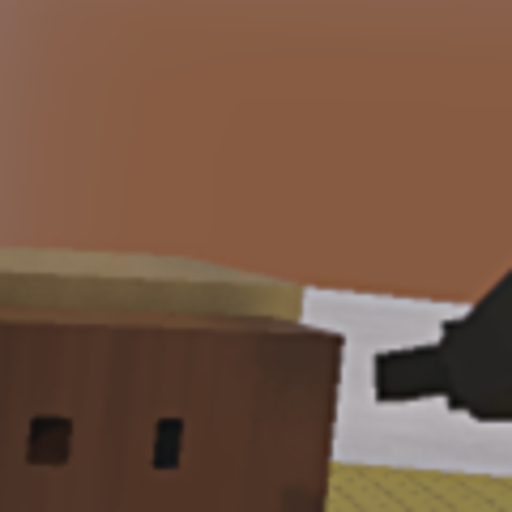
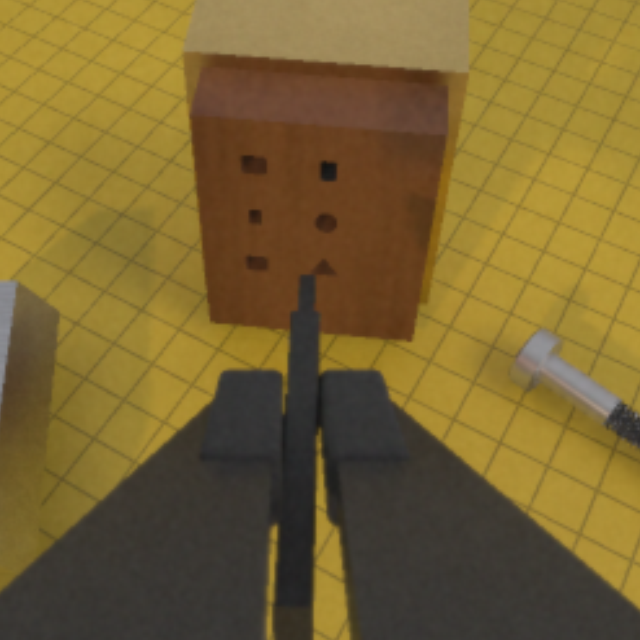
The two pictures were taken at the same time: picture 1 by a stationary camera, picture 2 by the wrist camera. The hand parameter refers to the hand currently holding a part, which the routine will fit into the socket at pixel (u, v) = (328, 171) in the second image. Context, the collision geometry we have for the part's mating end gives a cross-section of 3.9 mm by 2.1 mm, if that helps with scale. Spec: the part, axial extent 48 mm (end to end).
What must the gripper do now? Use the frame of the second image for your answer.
Swing the part's tail end 3° to the left and 16° further from the camera, pivoting on its leading end. Move the part 1 mm to the right and 10 mm further from the camera. Then push it straight in.
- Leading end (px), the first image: (383, 378)
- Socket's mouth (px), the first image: (167, 443)
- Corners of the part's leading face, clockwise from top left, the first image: (371, 353), (392, 353), (395, 404), (374, 404)
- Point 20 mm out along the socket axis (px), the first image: (303, 486)
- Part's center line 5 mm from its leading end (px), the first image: (426, 371)
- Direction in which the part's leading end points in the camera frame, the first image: [-0.62, 0.12, 0.78]
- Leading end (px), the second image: (307, 286)
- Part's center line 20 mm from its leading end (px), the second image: (302, 399)
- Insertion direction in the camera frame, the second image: [0.11, -0.75, 0.66]
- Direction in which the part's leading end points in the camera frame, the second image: [0.04, -0.55, 0.83]
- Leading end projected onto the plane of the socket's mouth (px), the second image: (327, 123)
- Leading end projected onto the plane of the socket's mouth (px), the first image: (176, 323)

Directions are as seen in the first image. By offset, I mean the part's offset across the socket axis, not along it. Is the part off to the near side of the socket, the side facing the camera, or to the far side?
near

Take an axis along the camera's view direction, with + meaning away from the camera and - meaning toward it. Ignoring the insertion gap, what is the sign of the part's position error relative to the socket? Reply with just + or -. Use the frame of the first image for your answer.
-
